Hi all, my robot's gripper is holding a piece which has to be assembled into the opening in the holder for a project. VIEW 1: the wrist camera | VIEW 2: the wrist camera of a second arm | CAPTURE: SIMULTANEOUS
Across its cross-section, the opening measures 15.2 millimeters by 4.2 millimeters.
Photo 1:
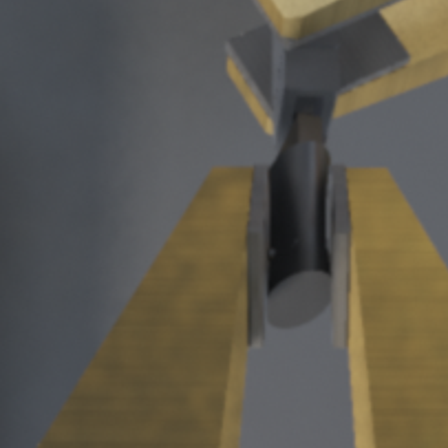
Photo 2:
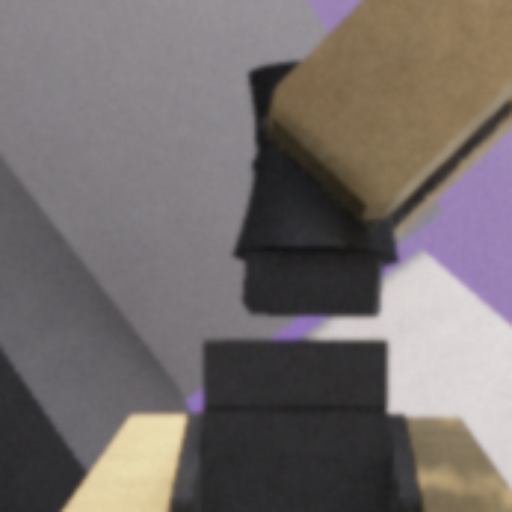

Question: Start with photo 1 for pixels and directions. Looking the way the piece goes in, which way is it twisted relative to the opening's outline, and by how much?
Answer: Clockwise, 10°

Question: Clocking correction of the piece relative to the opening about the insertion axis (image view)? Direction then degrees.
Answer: CCW 10 deg

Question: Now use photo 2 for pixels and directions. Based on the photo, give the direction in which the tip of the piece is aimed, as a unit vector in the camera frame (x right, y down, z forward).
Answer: [-0.08, 0.98, -0.18]

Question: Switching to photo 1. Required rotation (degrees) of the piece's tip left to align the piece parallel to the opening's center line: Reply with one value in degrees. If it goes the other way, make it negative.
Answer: 0

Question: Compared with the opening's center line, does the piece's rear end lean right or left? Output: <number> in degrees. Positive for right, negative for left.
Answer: 0

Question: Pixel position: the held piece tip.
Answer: [295, 140]

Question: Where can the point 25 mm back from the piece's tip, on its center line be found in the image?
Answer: [298, 289]

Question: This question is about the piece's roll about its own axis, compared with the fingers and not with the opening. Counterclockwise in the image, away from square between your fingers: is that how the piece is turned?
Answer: No

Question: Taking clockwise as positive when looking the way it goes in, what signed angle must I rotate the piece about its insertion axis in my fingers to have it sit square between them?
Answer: -16°

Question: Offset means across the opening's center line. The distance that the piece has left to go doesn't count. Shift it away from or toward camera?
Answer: Away

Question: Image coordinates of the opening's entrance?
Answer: [305, 122]

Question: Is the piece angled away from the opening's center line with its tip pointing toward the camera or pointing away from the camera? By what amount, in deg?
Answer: Away, 4°

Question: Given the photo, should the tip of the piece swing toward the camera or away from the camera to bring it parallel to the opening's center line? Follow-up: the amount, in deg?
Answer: Toward, 4°

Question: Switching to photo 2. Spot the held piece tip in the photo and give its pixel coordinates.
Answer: [310, 312]

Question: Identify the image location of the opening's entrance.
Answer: [295, 346]

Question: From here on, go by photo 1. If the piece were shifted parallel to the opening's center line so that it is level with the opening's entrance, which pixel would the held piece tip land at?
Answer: [295, 116]

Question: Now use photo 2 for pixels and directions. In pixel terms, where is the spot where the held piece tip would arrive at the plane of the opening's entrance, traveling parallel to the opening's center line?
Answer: [311, 350]

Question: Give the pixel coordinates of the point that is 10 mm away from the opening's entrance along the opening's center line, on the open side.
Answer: [295, 255]

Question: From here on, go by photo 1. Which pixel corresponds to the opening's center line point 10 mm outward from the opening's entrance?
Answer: [306, 180]

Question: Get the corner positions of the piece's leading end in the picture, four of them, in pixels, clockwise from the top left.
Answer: [298, 112], [320, 116], [293, 166], [272, 163]

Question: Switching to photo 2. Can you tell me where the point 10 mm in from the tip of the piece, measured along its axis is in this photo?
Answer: [317, 223]
